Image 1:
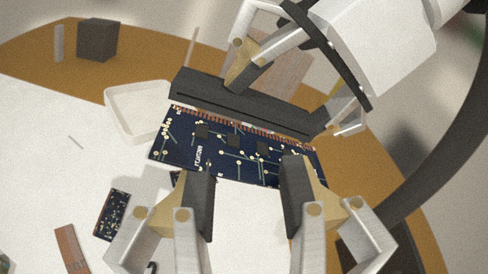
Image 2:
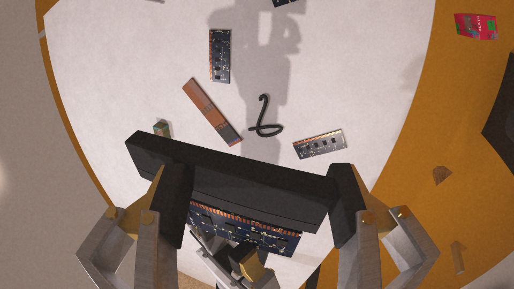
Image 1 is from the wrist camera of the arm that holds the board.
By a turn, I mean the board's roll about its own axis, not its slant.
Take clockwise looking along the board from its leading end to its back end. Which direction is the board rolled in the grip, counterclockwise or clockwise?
counterclockwise
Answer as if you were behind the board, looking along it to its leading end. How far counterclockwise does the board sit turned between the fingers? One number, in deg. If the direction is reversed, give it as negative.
-25
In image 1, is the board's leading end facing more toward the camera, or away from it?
away
